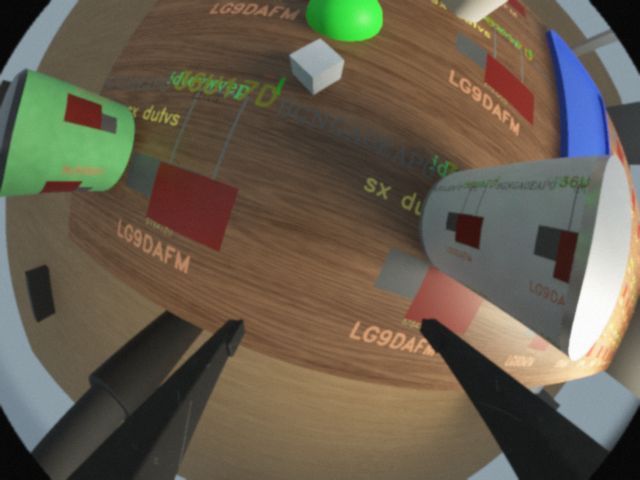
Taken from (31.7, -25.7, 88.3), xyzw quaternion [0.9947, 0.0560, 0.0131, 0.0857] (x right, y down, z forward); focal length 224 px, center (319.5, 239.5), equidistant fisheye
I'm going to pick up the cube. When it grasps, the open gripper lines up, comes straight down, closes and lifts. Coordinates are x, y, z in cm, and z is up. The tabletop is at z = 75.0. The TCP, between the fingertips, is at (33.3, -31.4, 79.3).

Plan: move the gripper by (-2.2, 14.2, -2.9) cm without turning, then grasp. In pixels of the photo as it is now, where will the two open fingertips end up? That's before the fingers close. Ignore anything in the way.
(250, 65) and (393, 69)

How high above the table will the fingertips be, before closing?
1.4 cm

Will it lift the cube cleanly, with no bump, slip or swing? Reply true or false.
true

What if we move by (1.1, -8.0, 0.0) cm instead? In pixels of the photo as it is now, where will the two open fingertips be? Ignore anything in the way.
(268, 421) and (396, 417)

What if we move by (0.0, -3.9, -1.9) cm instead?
(255, 359) and (391, 359)
